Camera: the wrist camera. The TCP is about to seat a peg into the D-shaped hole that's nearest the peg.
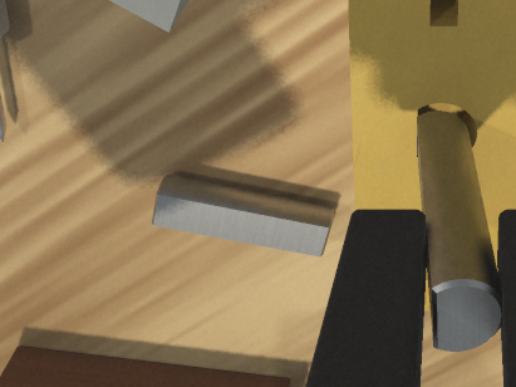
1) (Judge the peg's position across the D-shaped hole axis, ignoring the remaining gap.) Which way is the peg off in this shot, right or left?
It's off to the left.

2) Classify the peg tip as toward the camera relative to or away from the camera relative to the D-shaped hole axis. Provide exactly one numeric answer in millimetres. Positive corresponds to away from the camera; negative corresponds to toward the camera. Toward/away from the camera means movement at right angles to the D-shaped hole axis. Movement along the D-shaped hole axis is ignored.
-0.5

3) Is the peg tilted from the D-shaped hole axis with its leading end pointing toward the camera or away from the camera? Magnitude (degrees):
Away, 5 deg

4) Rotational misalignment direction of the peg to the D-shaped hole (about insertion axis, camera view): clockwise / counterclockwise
counterclockwise

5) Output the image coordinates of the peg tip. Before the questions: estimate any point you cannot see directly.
(436, 137)

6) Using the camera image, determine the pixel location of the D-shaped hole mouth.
(440, 133)

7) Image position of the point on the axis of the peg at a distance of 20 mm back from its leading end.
(446, 220)

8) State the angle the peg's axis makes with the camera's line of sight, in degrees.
34 deg

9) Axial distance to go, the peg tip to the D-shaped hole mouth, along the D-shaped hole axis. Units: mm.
1.7 mm

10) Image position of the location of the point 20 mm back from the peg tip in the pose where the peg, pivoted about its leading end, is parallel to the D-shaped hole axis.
(436, 231)

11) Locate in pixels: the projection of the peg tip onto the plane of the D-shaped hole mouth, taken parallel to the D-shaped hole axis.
(435, 131)

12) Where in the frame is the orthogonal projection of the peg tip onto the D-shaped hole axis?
(440, 140)
